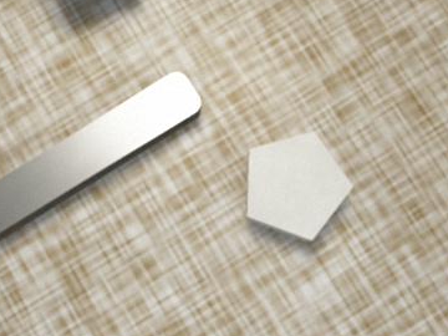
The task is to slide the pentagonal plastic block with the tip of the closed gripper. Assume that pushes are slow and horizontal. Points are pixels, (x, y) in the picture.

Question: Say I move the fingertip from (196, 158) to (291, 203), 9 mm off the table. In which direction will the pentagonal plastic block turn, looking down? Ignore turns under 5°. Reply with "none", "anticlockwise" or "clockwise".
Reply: anticlockwise
